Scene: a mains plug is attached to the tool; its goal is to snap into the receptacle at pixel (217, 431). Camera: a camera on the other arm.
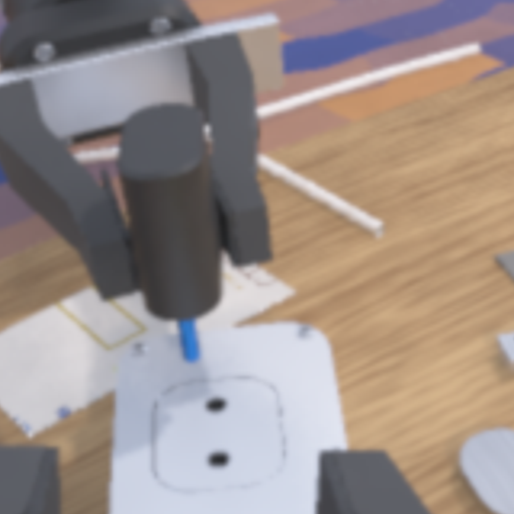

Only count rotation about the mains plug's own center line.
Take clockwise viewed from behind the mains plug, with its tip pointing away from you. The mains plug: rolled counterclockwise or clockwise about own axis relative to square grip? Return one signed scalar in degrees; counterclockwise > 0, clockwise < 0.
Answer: -14.9
